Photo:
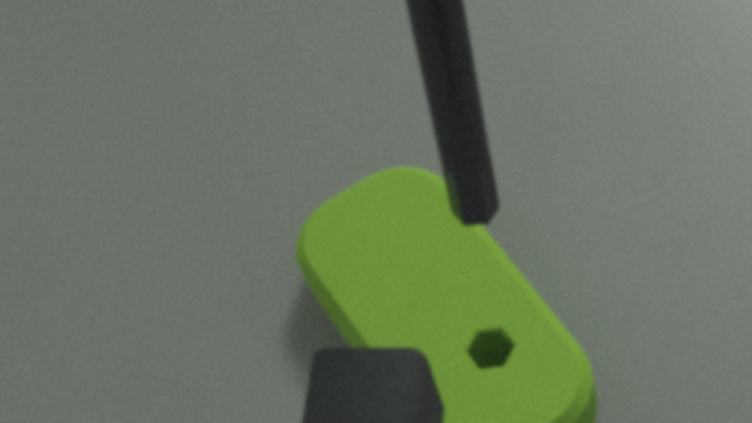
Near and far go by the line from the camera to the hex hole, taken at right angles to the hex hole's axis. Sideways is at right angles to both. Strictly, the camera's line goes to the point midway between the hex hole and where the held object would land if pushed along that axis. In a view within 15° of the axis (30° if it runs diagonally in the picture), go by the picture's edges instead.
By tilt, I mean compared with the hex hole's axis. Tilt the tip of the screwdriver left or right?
Right
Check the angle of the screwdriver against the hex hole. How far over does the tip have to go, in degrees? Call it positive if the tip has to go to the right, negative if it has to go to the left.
+5°
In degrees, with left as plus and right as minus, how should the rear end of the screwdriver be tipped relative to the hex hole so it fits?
+5°
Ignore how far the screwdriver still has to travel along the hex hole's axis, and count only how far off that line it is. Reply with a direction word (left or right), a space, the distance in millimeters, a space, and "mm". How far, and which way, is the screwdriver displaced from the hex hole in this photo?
right 4.2 mm
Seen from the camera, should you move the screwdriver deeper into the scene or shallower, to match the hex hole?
Shallower
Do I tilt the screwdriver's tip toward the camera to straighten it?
No.
